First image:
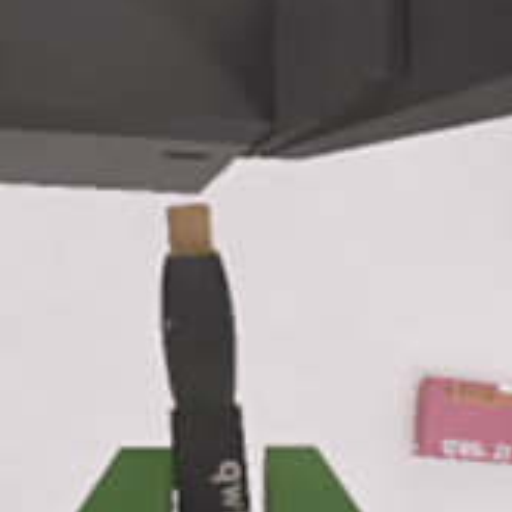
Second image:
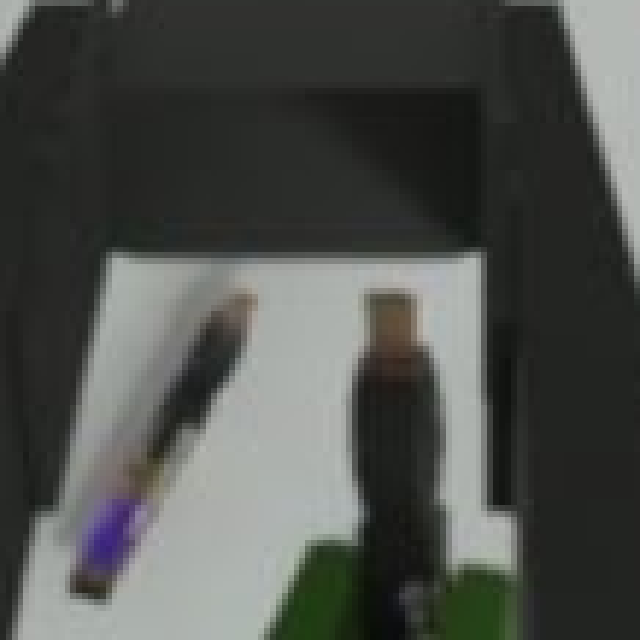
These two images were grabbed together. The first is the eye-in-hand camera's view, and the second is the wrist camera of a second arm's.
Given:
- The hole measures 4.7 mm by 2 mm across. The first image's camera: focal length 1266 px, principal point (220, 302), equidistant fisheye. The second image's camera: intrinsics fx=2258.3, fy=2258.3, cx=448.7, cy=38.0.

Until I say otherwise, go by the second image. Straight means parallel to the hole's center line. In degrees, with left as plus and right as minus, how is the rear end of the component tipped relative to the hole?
-2.2°
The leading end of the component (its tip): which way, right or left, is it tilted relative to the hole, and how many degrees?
Left, 2.2°
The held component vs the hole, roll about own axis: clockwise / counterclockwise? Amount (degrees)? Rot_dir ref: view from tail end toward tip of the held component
Can't tell exactly from this view: probably between 15.0° clockwise and 31.0° counterclockwise. I'd look again from closer, or from another side.
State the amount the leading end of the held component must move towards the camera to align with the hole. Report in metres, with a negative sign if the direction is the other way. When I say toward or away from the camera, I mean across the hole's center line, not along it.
-0.0017
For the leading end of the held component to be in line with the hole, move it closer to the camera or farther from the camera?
Farther
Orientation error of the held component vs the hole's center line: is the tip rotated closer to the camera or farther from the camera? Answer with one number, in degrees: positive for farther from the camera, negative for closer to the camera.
9.5
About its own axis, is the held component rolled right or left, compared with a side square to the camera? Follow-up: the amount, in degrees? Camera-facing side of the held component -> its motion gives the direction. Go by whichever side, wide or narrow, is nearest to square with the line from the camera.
Can't tell exactly from this view: probably between 47.0° left and 3.0° right. A closer look or another angle would help.
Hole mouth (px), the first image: (185, 156)
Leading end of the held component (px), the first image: (187, 206)
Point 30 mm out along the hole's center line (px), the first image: (185, 477)
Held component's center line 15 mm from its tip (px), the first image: (201, 364)
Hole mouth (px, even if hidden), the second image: (392, 226)
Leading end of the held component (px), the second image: (390, 294)
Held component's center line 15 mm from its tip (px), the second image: (399, 465)
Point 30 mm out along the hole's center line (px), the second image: (396, 530)
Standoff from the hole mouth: 0.0053 m
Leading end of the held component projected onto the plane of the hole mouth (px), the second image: (389, 237)
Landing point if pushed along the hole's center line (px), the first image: (187, 151)
